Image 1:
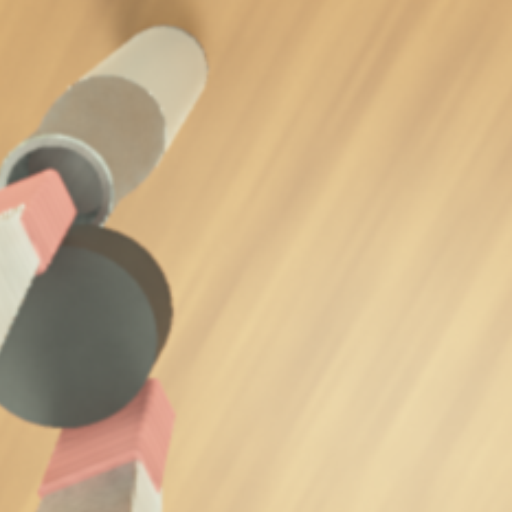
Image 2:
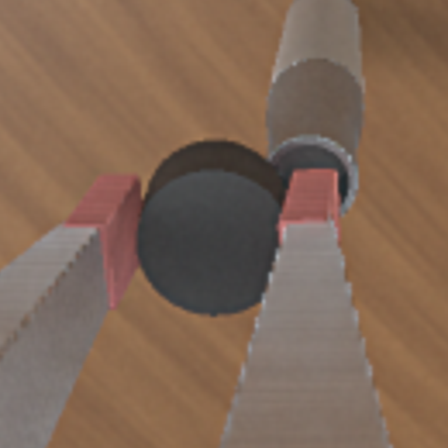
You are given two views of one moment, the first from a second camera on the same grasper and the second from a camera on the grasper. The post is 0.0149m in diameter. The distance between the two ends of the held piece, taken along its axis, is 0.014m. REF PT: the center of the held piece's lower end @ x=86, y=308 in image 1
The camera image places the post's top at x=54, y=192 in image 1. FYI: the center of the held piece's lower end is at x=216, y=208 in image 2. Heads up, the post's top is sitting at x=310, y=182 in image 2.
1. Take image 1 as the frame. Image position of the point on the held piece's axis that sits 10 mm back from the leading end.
x=69, y=329
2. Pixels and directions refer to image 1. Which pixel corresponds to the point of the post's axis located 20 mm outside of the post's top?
x=20, y=231
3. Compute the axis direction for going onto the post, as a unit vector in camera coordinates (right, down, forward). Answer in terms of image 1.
[-0.07, -0.21, 0.97]
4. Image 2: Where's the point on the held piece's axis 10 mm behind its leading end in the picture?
x=214, y=233
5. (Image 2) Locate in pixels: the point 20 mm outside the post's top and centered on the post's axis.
x=306, y=231
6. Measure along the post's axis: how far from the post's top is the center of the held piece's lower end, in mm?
10 mm
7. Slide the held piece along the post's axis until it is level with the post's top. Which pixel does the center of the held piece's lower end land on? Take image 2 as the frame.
x=222, y=186
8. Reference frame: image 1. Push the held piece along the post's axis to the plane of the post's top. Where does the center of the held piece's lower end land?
x=99, y=286
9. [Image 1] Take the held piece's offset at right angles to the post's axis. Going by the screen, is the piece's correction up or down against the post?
The correction is up on the screen.
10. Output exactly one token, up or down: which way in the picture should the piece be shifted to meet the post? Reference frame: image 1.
up
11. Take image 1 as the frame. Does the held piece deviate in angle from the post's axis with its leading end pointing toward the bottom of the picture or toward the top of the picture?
Down
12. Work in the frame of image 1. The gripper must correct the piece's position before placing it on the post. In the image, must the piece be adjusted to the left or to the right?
To the left
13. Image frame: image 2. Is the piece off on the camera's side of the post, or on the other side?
the other side
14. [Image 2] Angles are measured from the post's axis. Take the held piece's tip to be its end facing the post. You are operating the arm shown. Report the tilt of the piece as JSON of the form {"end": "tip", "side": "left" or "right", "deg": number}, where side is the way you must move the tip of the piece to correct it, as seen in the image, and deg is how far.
{"end": "tip", "side": "right", "deg": 4.1}
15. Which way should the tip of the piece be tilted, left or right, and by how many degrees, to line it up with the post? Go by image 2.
Right, 4.1 degrees
